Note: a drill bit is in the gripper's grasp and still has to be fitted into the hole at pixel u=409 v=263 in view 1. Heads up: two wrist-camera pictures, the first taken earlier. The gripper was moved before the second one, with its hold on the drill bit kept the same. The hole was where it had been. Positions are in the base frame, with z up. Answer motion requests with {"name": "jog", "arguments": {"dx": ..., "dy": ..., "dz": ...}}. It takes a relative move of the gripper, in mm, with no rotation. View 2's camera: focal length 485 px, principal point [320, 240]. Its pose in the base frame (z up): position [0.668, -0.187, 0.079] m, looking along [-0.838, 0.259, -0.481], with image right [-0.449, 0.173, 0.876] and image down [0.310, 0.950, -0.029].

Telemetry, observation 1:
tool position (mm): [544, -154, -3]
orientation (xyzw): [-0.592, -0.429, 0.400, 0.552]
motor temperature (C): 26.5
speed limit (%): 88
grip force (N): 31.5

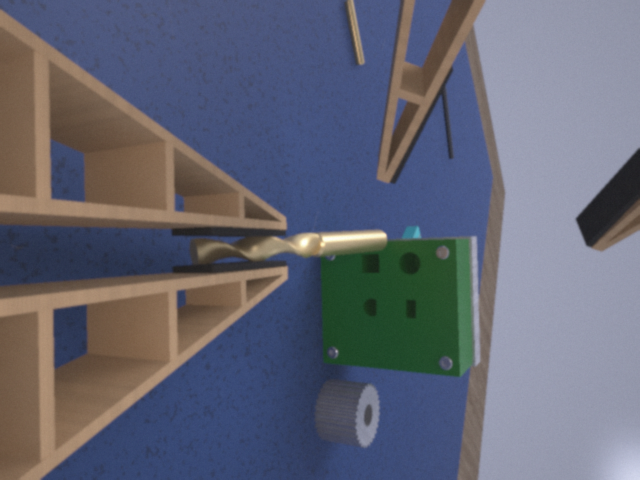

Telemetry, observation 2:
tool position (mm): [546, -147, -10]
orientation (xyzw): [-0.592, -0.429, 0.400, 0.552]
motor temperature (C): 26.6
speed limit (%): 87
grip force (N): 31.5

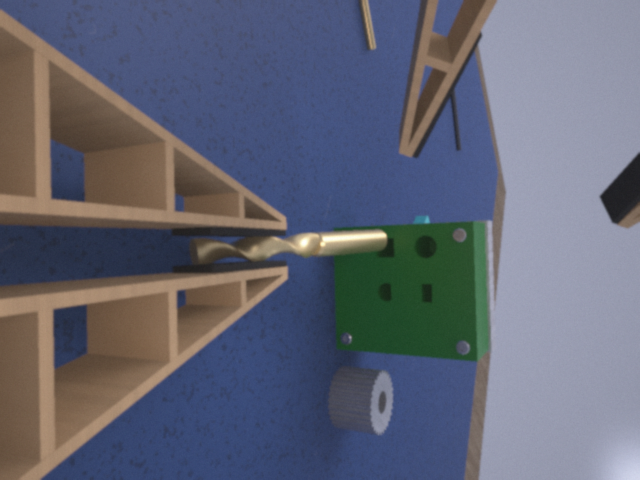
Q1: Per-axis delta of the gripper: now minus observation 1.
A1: [2, 7, -7]

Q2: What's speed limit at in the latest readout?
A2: 87%

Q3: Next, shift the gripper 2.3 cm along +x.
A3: {"name": "jog", "arguments": {"dx": 23, "dy": 0, "dz": 0}}
